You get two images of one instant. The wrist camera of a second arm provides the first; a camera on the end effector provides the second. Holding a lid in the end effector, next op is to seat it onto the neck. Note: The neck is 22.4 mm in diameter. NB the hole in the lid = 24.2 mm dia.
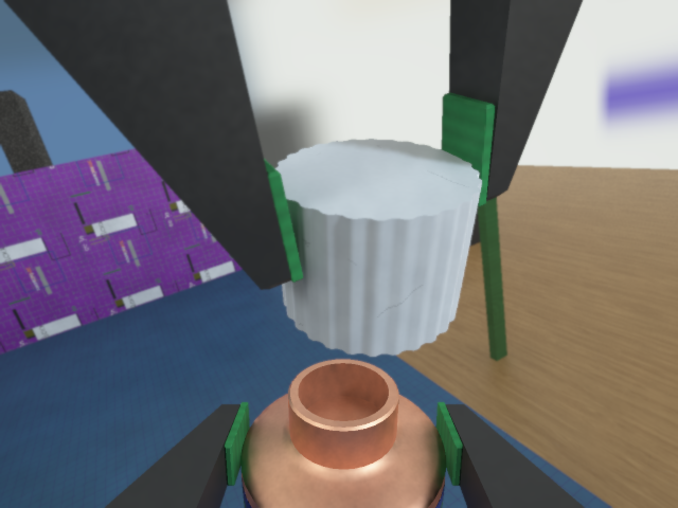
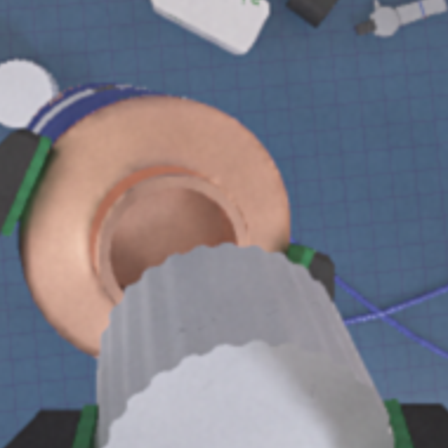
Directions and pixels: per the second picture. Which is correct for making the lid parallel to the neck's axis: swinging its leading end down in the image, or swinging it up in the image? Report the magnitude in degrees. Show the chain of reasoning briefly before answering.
Leading end at (222, 356)
10 mm back along its center line: (233, 406)
If it were straight, that would be at (243, 386)
The difference has a component of 20.3 px down in the image
At about 9.26 px/mm, that's 20.3 / 9.26 = 2.2 mm
Its tail end leans asin(2.2 / 10) = 13° that way, so its leading end points up in the image
So: Down, 13°

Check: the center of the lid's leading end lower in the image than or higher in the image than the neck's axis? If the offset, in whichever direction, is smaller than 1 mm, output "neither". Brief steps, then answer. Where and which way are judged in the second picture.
Leading end at (222, 356), neck at (174, 251)
Gap along the axis ≈ 24.3 mm
Pushed straight on, it lands at (184, 303)
Its miss has a component of 52.1 px down in the image
Scale that way ≈ 6.98 px/mm
Offset = 52.1 / 6.98 = 7.5 mm
So: Lower

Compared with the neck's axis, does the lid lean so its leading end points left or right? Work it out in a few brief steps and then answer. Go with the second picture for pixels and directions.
Leading end at (222, 356)
10 mm back along its center line: (233, 406)
If it were straight, that would be at (243, 386)
The difference has a component of 9.4 px left
At about 9.16 px/mm, that's 9.4 / 9.16 = 1.0 mm
Its tail end leans asin(1.0 / 10) = 6° that way, so its leading end points right
So: Right

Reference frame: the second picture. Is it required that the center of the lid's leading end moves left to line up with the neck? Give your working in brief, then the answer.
Leading end at (222, 356), neck at (174, 251)
Gap along the axis ≈ 24.3 mm
Pushed straight on, it lands at (184, 303)
Its miss has a component of 9.1 px right
Scale that way ≈ 6.96 px/mm
Offset = 9.1 / 6.96 = 1.3 mm
So: Yes
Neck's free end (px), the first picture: (343, 389)
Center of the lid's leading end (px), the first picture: (369, 292)
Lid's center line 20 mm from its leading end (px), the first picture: (374, 182)
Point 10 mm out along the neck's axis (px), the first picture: (343, 346)
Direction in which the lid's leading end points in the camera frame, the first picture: [0.00, 0.83, 0.55]
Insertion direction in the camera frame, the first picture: [0.00, 0.94, 0.33]
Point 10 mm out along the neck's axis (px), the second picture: (188, 267)
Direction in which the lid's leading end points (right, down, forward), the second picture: [-0.13, -0.26, 0.96]
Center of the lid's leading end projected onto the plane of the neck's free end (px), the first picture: (366, 410)

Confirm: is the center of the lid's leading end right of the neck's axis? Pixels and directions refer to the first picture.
Yes

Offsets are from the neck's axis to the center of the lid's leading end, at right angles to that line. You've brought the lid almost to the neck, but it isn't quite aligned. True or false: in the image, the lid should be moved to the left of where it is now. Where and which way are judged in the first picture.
True
